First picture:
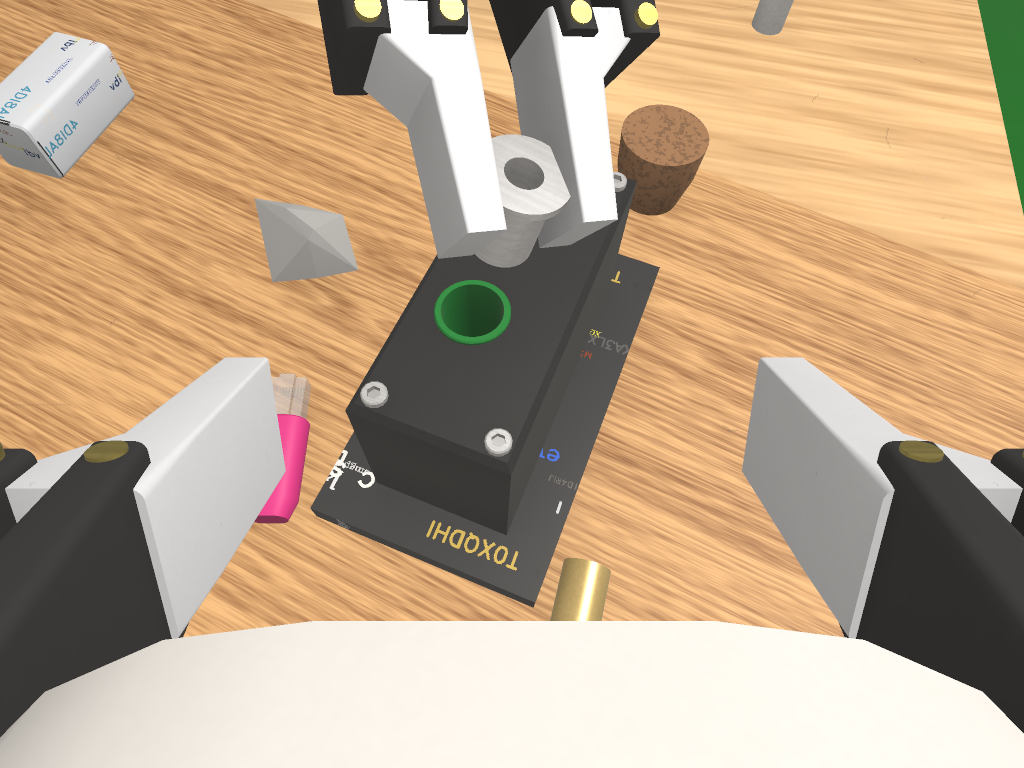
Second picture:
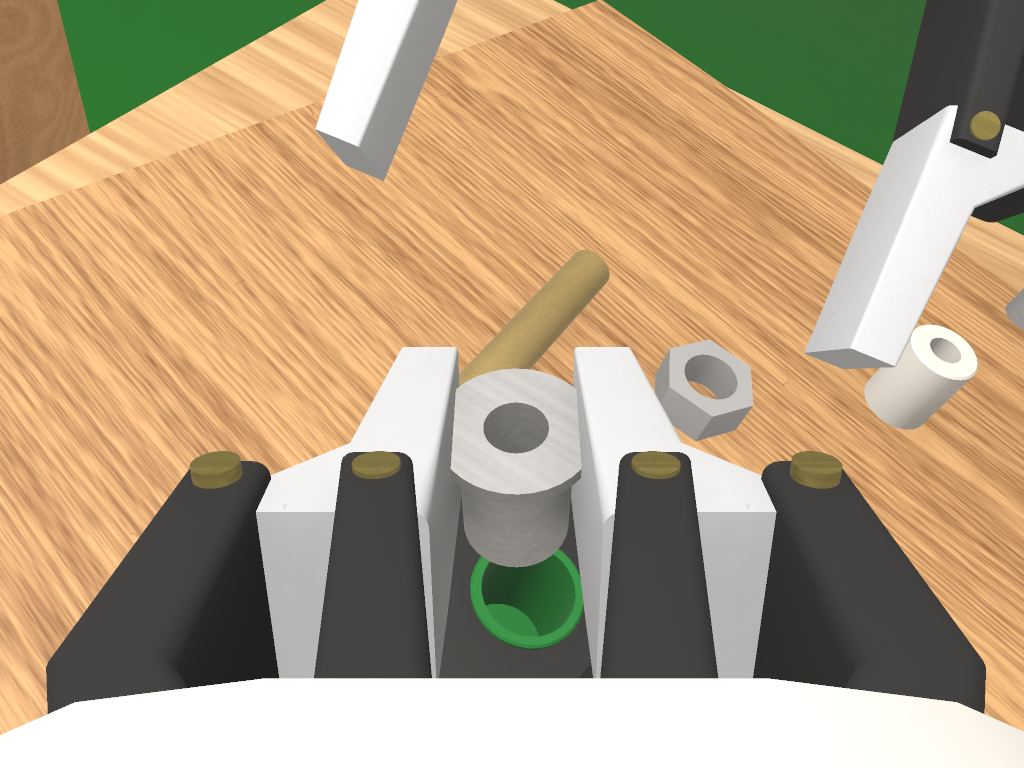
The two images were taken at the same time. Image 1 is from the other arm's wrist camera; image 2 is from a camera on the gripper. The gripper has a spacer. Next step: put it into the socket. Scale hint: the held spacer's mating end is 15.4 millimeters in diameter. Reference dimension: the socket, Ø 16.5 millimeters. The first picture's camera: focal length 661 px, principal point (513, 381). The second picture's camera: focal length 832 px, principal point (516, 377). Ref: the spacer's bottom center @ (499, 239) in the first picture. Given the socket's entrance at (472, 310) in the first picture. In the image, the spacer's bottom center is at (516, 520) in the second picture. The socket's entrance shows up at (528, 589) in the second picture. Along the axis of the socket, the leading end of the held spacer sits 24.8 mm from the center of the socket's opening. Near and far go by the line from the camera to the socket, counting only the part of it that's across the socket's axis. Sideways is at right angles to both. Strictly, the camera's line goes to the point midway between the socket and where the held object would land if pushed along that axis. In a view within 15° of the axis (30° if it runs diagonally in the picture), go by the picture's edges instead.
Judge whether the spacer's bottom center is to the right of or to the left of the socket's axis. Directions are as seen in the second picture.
Left
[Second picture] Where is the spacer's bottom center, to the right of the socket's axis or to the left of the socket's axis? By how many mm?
Left, 6 mm
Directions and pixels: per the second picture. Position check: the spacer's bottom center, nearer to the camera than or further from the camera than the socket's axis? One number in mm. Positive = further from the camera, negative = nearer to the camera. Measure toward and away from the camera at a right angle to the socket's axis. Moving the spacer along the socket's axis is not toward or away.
-3
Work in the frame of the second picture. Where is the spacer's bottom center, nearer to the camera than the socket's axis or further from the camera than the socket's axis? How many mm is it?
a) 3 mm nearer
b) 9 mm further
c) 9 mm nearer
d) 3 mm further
a
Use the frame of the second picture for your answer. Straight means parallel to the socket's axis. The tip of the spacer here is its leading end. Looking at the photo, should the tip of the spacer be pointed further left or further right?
It should be pointed further left.
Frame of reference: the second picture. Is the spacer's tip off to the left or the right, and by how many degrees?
The right, 13°
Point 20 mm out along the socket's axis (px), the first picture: (470, 261)
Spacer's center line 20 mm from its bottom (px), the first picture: (522, 178)
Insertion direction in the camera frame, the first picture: [-0.03, 0.48, 0.88]
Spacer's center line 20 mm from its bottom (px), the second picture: (516, 434)
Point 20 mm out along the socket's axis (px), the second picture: (556, 537)
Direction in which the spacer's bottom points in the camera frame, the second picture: [0.00, 0.68, 0.73]
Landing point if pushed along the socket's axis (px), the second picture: (487, 587)
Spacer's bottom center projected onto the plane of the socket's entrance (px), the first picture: (498, 302)
